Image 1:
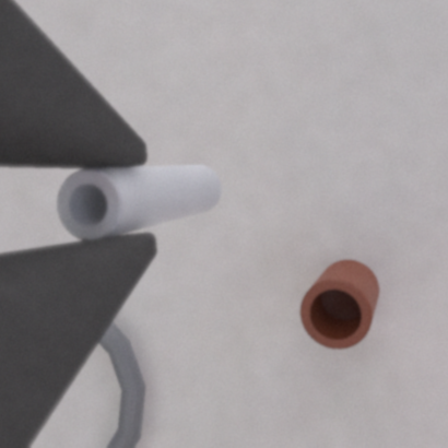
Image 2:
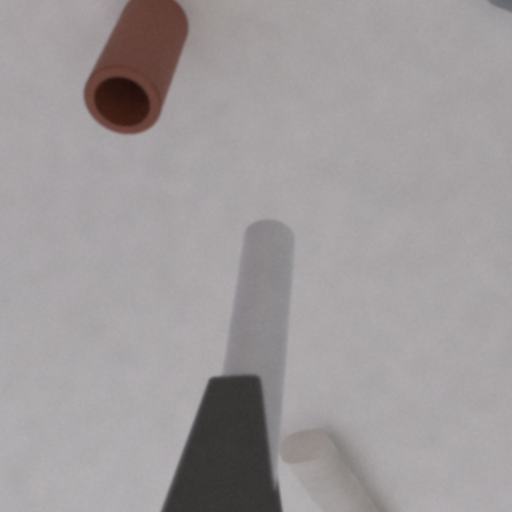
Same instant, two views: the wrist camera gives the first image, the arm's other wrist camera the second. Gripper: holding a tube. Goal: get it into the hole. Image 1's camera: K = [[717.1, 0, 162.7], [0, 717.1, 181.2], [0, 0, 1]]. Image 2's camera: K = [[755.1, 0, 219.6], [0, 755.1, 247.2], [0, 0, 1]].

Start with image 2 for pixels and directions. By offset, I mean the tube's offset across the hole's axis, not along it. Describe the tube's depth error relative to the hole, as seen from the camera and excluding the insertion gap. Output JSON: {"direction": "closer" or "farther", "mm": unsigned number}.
{"direction": "farther", "mm": 17}
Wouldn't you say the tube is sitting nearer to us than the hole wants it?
No
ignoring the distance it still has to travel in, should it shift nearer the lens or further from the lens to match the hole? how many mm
nearer the lens, 17 mm
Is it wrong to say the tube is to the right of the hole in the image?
No
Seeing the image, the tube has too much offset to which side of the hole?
The right
